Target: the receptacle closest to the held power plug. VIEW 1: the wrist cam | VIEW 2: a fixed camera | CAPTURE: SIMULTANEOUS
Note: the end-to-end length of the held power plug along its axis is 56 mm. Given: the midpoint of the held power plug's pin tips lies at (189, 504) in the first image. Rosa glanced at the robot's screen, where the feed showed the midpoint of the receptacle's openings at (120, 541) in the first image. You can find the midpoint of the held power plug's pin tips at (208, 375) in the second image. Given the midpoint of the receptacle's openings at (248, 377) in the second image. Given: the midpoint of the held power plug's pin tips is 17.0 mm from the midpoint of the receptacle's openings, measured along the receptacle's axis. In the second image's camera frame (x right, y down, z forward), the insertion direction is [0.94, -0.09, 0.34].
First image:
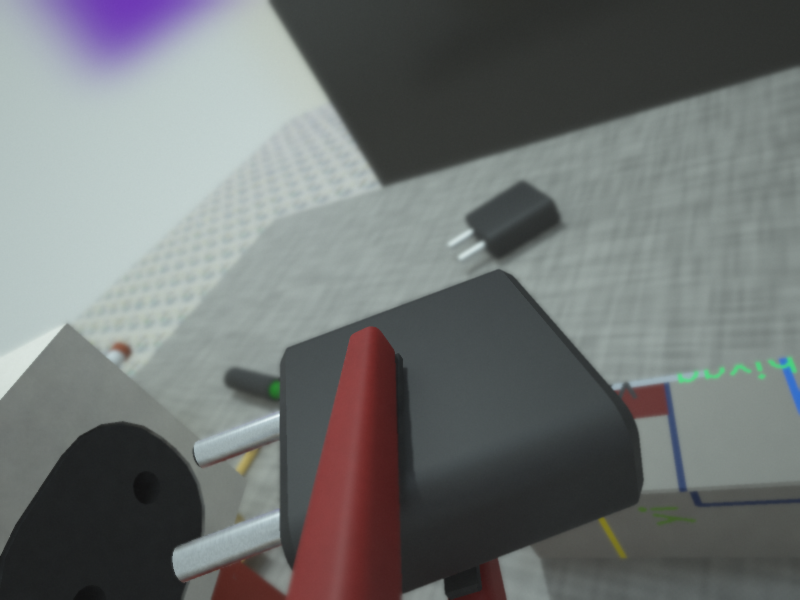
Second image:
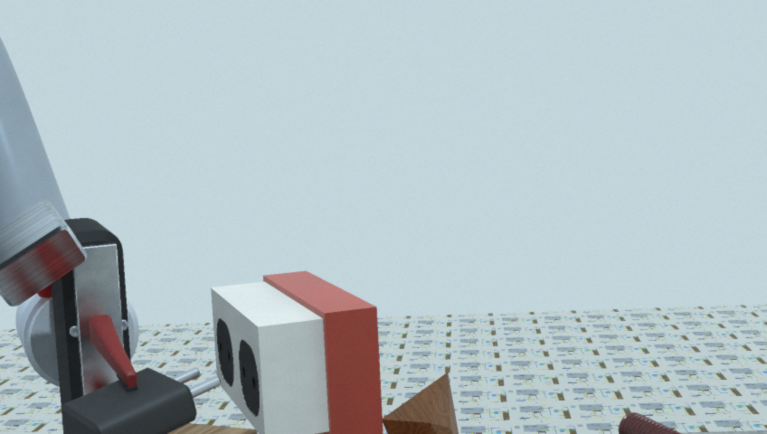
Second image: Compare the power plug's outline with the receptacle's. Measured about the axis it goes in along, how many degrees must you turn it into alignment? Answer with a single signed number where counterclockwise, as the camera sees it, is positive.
+2 degrees
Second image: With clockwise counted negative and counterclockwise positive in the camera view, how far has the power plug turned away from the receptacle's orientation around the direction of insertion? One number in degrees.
-2°
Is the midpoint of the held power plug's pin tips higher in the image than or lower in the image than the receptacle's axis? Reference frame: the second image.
Higher
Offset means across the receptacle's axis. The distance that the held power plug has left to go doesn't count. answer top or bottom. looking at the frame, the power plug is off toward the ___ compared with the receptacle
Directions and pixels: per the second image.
top
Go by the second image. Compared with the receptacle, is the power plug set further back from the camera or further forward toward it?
Further forward
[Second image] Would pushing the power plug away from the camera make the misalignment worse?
No
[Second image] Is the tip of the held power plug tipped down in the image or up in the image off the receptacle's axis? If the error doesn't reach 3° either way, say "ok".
Up
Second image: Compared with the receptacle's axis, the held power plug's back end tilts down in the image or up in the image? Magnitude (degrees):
Down, 16°
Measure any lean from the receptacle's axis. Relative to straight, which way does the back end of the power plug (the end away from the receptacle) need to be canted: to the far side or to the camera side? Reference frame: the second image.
Far side
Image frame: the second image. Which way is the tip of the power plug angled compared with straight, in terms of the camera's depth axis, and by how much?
Away from the camera, 12°
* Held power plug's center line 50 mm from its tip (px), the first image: (523, 378)
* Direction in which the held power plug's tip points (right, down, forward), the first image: [-0.94, 0.35, -0.02]
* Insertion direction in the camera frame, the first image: [-0.87, 0.37, 0.32]
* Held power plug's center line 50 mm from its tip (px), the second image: (96, 427)
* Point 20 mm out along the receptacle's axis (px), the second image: (201, 384)
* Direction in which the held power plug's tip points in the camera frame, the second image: [0.78, -0.32, 0.54]
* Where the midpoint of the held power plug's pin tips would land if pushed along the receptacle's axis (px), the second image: (248, 370)
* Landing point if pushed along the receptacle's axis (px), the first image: (104, 532)
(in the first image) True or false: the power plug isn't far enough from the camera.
True
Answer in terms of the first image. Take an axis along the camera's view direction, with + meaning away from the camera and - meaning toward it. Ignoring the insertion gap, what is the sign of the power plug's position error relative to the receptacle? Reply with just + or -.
-
